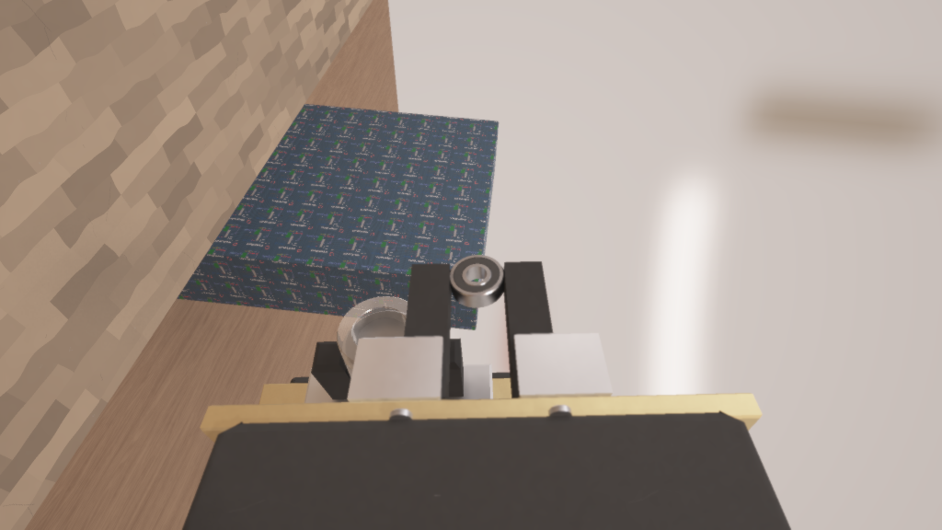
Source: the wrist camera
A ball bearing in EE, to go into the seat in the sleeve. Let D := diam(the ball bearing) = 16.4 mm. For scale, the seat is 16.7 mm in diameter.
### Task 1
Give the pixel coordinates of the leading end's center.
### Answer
(477, 286)

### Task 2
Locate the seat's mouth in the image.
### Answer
(379, 328)

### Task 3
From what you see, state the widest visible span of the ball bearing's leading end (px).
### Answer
54

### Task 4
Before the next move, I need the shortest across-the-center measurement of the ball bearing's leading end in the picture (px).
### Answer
41

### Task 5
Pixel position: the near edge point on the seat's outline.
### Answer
(380, 350)

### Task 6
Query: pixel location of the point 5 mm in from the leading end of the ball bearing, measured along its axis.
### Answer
(476, 275)

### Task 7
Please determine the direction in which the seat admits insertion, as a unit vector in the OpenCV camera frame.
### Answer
[0.02, 0.69, 0.72]

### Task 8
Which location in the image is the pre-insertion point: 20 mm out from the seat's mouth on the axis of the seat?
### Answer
(367, 285)

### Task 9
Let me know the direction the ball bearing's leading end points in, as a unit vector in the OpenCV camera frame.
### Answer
[0.08, 0.67, 0.74]

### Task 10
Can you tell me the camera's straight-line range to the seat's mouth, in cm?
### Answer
14.9 cm

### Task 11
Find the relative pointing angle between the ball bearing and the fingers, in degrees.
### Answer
88.7

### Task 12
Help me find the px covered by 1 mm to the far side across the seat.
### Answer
2.6

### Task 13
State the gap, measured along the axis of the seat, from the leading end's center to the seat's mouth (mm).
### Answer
11

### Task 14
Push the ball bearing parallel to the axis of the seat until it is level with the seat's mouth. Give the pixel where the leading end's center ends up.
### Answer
(478, 308)

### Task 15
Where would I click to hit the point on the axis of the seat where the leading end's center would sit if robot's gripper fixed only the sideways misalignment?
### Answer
(373, 306)

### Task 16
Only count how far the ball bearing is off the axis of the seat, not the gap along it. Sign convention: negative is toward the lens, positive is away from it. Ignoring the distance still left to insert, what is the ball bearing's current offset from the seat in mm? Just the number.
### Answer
2

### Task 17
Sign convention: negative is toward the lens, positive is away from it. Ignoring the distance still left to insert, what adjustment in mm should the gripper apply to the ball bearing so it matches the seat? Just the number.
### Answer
-2

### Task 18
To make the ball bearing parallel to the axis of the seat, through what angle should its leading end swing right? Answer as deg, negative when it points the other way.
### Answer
-4.0
